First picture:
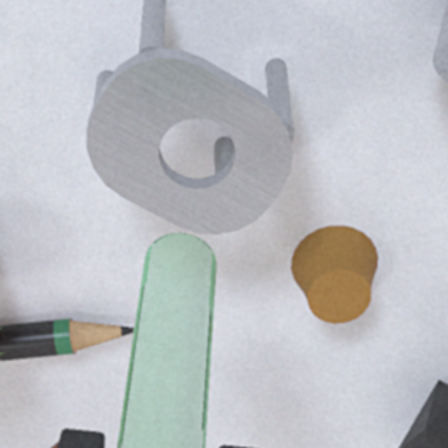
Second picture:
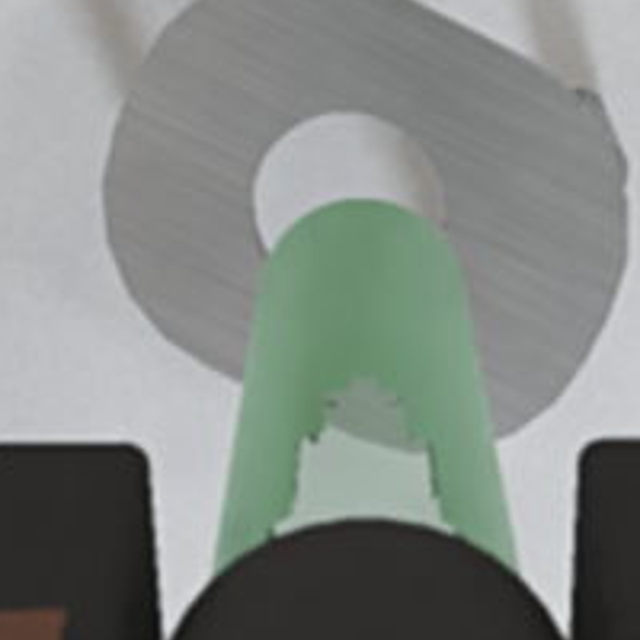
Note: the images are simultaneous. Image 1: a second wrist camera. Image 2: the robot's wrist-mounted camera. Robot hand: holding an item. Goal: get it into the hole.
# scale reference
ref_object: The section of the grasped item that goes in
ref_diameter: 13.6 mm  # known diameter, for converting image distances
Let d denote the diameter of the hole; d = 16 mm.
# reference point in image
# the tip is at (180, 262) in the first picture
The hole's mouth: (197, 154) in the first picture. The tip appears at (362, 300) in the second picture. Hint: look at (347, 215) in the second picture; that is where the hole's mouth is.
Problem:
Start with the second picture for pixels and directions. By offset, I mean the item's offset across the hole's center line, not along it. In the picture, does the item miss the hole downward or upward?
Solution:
It misses upward in the picture.

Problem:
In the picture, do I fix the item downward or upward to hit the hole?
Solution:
Fix it downward in the picture.

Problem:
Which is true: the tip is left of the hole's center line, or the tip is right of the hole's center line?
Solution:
Right

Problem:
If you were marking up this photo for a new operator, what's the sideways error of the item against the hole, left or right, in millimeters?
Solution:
Right, 2.8 mm
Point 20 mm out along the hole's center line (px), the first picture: (196, 202)
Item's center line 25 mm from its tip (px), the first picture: (172, 340)
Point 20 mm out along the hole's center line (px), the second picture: (335, 264)
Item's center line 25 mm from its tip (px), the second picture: (363, 401)
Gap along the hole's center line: 39.6 mm
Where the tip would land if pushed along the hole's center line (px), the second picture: (381, 194)
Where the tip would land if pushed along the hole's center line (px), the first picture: (183, 160)
